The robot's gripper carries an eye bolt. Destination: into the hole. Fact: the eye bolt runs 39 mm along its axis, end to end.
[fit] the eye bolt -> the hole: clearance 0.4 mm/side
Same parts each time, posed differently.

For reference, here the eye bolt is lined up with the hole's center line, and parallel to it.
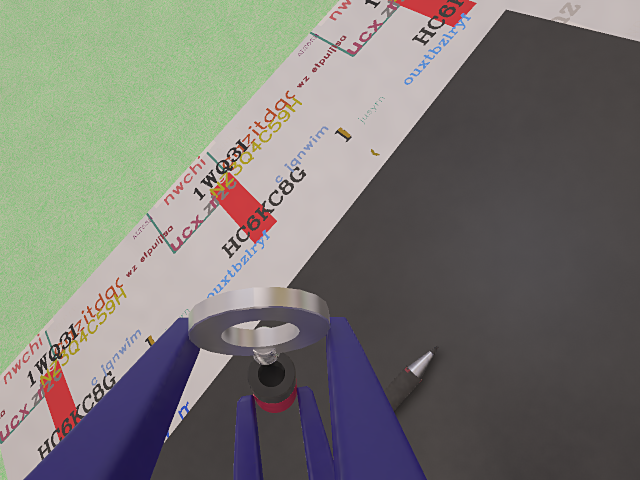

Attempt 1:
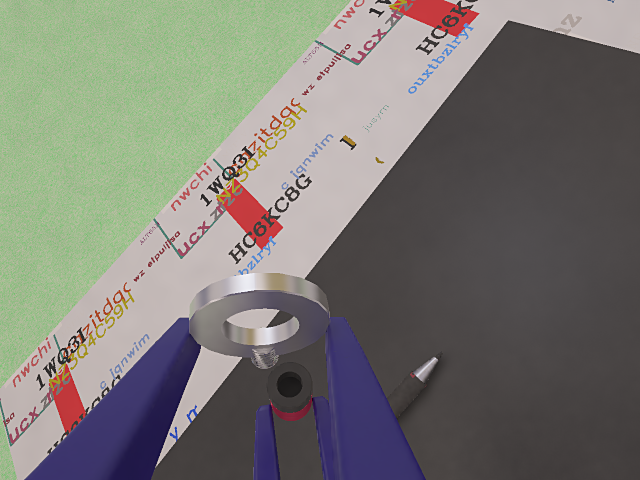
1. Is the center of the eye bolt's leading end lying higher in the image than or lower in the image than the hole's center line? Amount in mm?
lower, 0.5 mm
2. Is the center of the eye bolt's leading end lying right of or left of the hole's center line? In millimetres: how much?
left, 5.9 mm
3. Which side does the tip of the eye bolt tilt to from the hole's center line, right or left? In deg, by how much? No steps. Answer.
left, 1°
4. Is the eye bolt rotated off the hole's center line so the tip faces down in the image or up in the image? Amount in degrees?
down, 8°
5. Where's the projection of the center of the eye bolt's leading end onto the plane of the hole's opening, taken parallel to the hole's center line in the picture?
(272, 385)

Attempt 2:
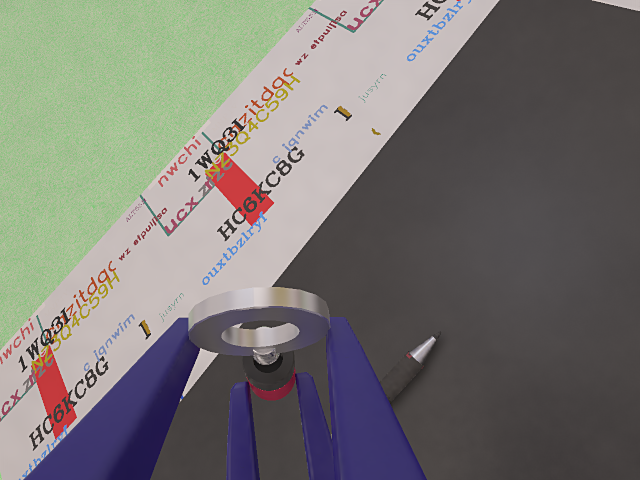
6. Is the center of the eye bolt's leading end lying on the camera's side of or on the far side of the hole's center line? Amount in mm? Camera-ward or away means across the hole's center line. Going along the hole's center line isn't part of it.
camera's side, 0.1 mm
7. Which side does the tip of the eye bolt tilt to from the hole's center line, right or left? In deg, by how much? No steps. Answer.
0°
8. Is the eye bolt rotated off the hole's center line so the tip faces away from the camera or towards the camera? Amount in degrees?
towards, 1°
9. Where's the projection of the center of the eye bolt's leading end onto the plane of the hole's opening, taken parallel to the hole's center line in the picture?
(267, 358)

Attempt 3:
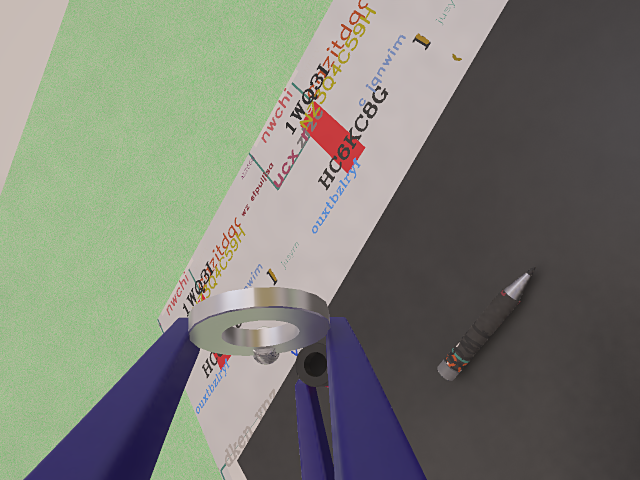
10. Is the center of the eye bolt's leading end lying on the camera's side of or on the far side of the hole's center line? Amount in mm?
far side, 1.5 mm
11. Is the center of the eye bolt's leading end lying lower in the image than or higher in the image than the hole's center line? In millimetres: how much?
higher, 1.2 mm
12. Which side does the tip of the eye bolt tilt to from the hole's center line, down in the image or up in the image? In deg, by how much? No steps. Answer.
down, 16°
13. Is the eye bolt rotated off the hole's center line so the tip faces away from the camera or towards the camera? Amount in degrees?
away, 15°
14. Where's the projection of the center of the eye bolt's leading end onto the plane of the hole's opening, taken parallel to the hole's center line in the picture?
(312, 360)
